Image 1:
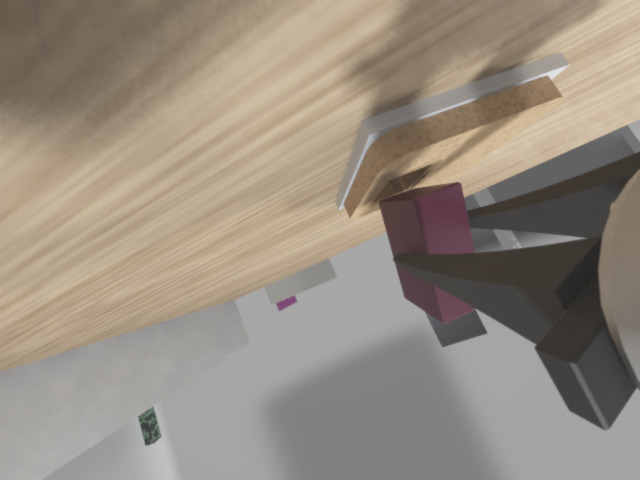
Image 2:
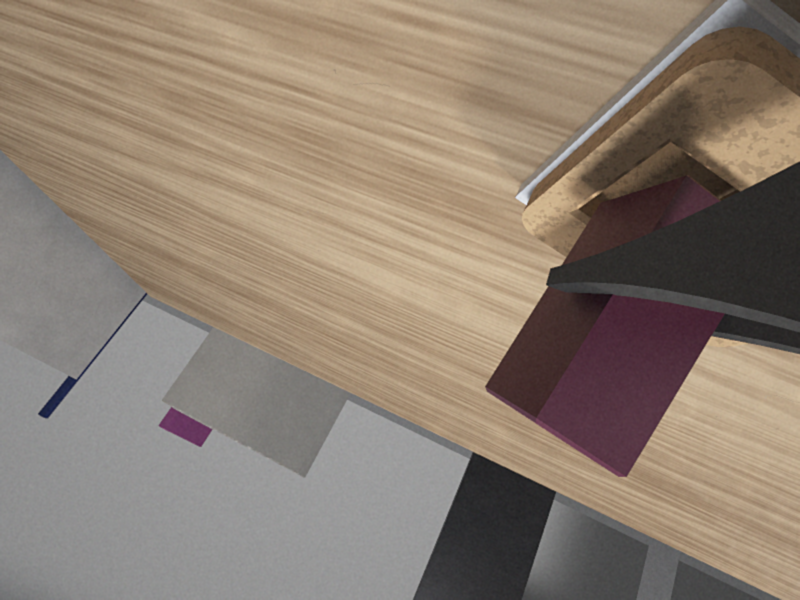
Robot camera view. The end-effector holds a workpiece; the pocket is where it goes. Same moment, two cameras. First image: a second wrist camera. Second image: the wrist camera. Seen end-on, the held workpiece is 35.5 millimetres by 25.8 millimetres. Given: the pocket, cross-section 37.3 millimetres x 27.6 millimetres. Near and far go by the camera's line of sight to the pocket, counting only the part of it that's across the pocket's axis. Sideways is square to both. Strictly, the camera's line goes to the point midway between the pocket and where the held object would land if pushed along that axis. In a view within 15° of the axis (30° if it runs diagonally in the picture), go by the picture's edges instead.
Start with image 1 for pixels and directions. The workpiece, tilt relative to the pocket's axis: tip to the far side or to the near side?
Near side
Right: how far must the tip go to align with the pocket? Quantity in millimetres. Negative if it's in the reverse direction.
-5.1
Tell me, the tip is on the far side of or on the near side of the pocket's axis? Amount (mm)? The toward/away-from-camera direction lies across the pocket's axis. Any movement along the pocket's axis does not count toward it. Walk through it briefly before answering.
Image 1: tip at (414, 192), pocket at (400, 187)
Image 2: tip at (676, 215), pocket at (655, 210)
Let g be the gap along the axis, d the offset away from image 1's camera, and s the offset to the right in image 1
s ≈ 5.1 mm
In image 1 it looks 5.8 mm out along the axis: 0.98 g + 0.22 d = 5.8
In image 2 it looks 0.5 mm out along the axis: 0.74 g + 0.68 d + 0.03 s = 0.5
Solving: g = 7.7 mm, d = -7.8 mm
So: 7.8 mm to the near side
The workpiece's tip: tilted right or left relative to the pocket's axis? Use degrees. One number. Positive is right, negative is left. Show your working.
Tip at (414, 192)
50 mm back along its center line: (434, 276)
If it were straight, that would be at (459, 280)
The difference has a component of 21.3 px left
At about 2.04 px/mm, that's 21.3 / 2.04 = 10.4 mm
Its rear end leans asin(10.4 / 50) = 12° that way, so its tip points right
So: 12
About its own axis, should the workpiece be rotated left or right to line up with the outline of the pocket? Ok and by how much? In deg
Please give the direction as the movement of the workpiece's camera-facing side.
1 degree left
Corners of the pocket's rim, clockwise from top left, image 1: (390, 181), (438, 162), (407, 191), (370, 206)
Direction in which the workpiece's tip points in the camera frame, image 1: [-0.31, -0.93, -0.19]
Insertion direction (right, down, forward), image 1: [-0.39, -0.91, 0.16]
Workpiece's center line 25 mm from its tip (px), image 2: (628, 294)
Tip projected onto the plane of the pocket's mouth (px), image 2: (682, 195)
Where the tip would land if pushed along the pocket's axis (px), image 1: (407, 179)
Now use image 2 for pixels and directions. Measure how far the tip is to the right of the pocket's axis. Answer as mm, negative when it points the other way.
5.6
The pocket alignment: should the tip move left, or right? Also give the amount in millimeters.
5.6 mm left
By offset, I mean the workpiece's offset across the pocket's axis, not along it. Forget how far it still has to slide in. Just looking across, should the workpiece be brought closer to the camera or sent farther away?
farther away
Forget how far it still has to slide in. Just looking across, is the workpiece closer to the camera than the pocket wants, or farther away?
closer
